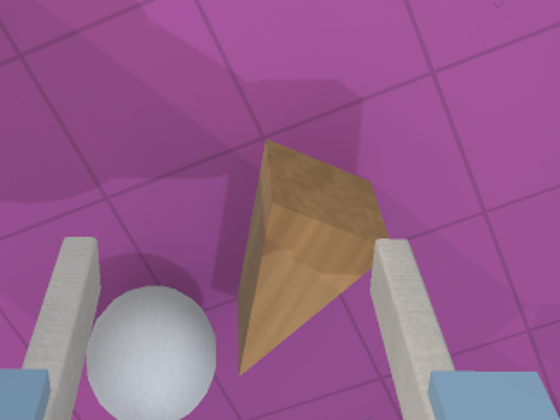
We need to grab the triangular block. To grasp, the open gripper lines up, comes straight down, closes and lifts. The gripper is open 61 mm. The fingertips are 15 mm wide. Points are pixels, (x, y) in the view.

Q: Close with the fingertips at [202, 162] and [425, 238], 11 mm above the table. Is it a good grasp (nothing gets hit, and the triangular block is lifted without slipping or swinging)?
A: Yes
